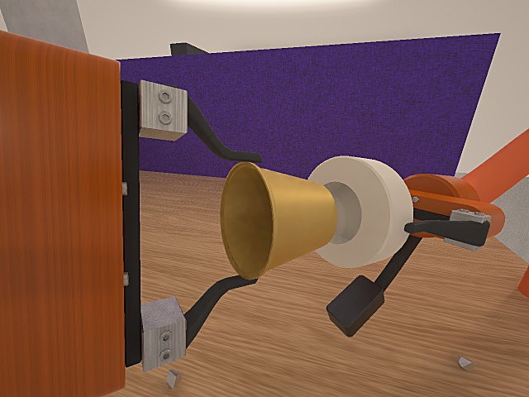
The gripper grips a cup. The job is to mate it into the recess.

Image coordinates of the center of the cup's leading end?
(310, 214)
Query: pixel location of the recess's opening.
(333, 212)
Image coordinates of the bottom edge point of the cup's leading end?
(313, 248)
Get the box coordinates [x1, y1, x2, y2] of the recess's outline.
[311, 181, 361, 244]
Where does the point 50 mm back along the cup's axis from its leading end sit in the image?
(245, 219)
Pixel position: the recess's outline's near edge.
(361, 210)
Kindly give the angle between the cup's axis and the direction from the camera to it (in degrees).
46°
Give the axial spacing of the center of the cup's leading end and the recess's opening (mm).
28 mm
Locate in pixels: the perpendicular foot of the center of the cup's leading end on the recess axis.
(306, 214)
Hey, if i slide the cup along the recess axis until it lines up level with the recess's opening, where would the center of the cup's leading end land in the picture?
(338, 212)
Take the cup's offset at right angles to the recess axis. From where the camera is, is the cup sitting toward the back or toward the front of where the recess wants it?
front
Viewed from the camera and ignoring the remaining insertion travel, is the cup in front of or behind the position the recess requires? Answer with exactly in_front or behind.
in_front
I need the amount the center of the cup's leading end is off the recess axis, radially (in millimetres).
5 mm
